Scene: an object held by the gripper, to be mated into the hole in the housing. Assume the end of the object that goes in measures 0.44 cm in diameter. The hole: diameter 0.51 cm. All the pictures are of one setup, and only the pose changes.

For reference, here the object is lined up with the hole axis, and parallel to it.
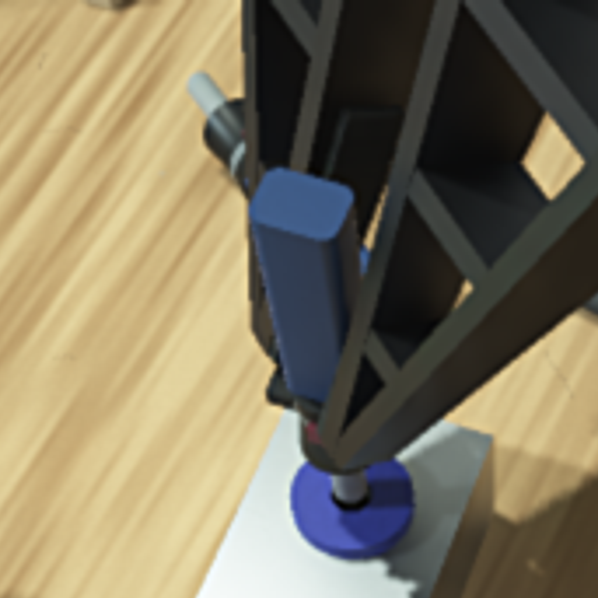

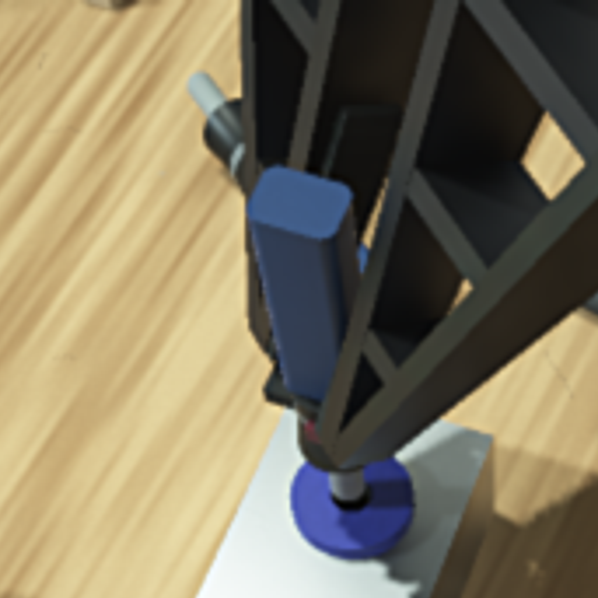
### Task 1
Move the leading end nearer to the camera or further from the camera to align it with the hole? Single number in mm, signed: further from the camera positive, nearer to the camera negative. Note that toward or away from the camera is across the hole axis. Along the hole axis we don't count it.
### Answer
0.1
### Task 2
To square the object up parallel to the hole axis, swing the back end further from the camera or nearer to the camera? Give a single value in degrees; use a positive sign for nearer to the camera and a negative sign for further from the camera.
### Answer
0
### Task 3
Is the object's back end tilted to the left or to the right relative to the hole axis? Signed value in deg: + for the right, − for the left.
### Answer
0
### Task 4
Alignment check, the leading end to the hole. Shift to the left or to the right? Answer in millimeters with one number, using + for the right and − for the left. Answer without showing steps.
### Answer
0.2
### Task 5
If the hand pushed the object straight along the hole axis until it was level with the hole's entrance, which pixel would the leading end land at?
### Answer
(350, 495)
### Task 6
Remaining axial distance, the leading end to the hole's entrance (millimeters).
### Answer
2.1 mm

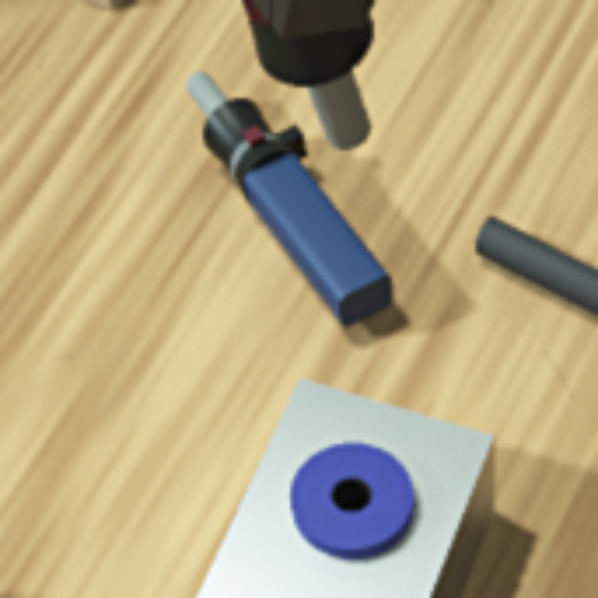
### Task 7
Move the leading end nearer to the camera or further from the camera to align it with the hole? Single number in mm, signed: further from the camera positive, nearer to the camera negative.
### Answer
2.7
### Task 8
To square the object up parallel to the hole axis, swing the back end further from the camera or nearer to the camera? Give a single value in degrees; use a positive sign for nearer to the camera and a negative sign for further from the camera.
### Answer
0
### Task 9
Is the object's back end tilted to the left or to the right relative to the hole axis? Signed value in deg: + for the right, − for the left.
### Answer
-10
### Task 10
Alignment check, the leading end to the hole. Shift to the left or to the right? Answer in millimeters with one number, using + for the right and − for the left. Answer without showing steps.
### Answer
-5.6
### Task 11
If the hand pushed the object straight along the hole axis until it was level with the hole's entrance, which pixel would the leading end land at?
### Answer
(396, 507)
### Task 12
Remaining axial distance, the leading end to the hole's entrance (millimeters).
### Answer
63.2 mm

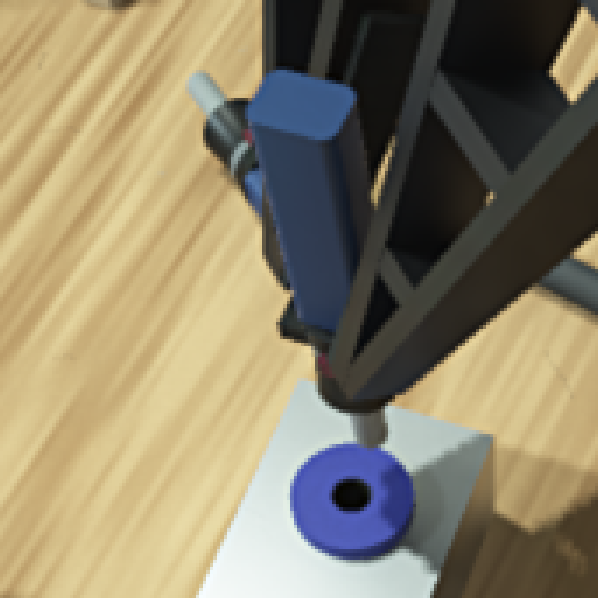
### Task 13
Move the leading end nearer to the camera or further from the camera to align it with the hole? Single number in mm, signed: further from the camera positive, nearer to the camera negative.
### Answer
-1.5
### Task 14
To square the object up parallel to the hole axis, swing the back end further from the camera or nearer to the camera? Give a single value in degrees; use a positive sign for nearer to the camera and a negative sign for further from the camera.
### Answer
2
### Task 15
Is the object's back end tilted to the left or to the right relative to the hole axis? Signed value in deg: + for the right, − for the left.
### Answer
-2
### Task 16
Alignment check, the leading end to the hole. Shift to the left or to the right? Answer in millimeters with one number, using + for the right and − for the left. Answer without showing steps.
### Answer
-3.7
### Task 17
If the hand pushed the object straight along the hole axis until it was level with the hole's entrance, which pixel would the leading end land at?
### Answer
(378, 481)
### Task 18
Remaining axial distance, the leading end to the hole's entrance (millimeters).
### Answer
10.3 mm

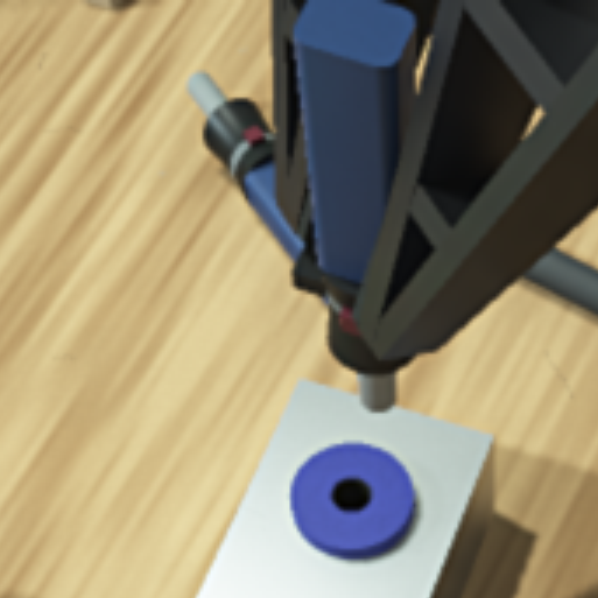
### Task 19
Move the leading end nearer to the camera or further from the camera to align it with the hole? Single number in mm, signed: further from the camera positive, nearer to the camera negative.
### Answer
3.7
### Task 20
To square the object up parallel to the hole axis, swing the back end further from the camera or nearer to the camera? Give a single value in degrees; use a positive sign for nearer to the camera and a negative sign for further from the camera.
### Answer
0
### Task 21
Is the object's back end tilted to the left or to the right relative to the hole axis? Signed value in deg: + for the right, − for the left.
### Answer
2
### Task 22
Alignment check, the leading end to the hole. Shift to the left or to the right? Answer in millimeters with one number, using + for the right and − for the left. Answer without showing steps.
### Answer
-5.0
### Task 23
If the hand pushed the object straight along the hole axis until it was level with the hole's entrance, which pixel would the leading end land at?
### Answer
(393, 514)
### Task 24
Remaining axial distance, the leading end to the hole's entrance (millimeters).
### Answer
24.8 mm
